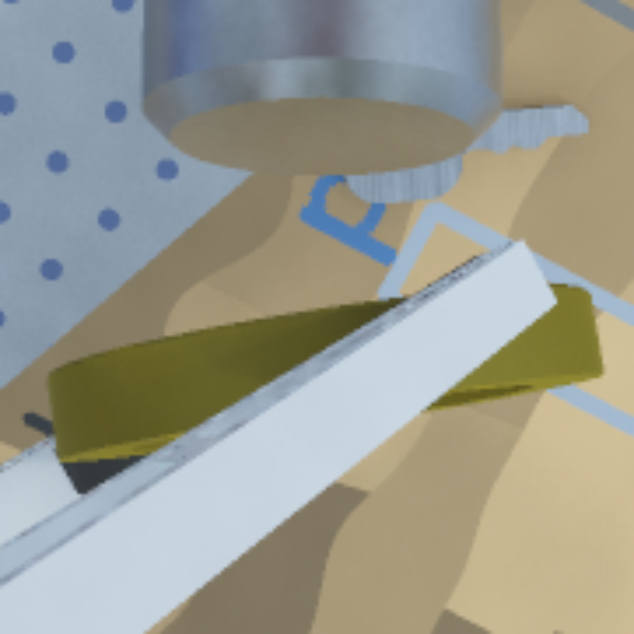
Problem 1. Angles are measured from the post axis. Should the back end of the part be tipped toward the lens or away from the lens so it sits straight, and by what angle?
Toward the lens, 4°
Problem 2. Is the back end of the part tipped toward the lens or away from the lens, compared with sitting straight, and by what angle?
Away from the lens, 4°
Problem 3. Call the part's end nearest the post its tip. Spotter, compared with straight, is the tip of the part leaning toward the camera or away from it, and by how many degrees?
Toward the camera, 4°
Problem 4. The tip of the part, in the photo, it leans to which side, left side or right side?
left
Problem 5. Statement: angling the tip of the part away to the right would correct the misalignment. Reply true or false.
true
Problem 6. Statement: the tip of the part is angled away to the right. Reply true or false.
false
